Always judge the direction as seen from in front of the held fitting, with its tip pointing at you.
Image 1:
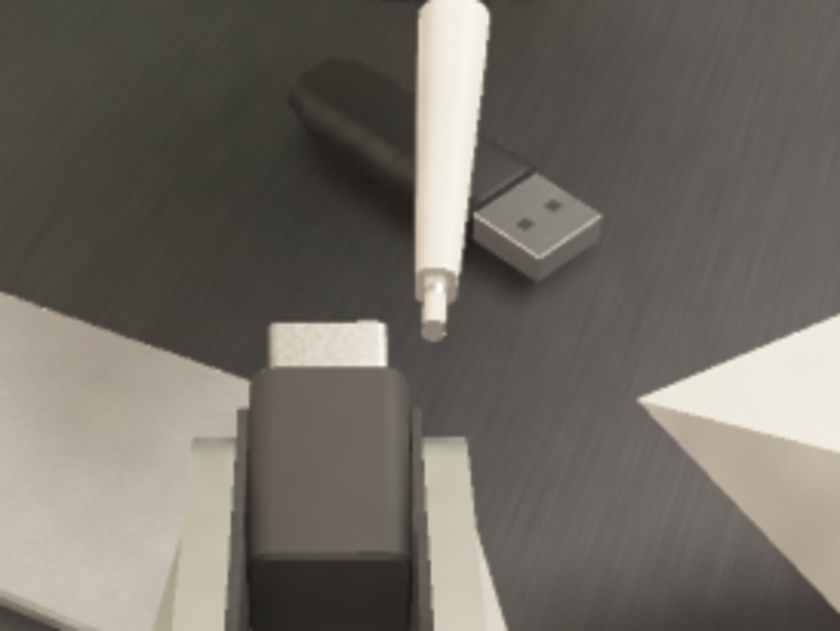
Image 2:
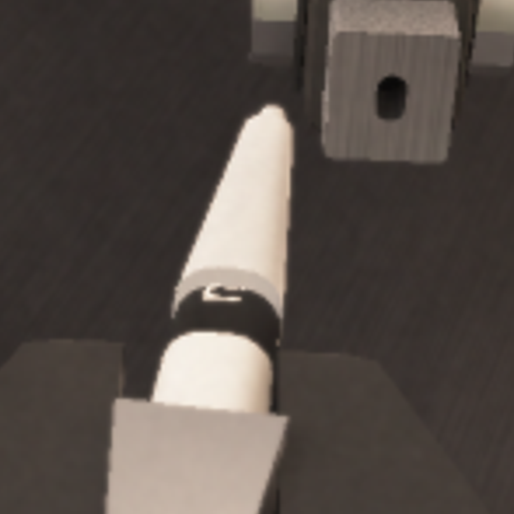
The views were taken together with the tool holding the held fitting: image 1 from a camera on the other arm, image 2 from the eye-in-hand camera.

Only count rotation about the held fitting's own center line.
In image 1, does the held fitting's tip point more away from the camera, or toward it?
Toward
